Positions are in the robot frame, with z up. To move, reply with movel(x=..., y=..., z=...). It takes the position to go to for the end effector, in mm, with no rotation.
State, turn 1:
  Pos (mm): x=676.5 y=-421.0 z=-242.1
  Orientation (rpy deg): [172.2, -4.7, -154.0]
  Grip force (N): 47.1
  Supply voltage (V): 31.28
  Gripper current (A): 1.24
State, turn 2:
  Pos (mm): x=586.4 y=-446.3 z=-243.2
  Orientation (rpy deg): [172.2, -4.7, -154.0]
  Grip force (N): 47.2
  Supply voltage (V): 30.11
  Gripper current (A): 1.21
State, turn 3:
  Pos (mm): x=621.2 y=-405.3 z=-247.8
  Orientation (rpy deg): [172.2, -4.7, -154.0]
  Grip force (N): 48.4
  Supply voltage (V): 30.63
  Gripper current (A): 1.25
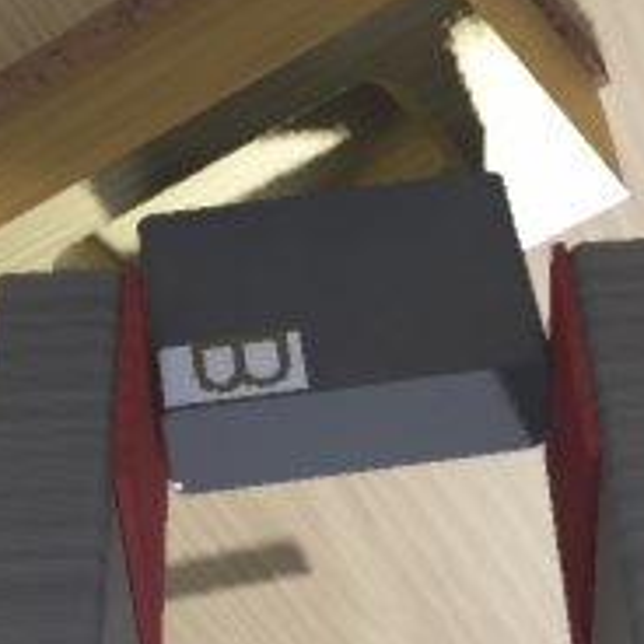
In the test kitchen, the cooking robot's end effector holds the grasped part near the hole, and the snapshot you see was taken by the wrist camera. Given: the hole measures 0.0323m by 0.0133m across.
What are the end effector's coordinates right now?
x=621.2 y=-405.3 z=-247.8

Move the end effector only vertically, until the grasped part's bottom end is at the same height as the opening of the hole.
movel(x=621.2, y=-405.3, z=-250.0)

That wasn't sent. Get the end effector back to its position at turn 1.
movel(x=676.5, y=-421.0, z=-242.1)
